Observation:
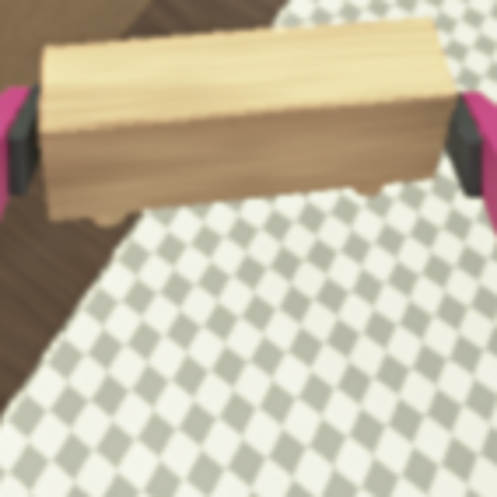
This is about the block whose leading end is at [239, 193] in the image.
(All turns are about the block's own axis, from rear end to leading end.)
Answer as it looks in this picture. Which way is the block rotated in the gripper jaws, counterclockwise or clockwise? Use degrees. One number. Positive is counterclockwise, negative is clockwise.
8
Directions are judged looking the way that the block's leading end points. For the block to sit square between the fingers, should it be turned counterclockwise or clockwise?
Clockwise
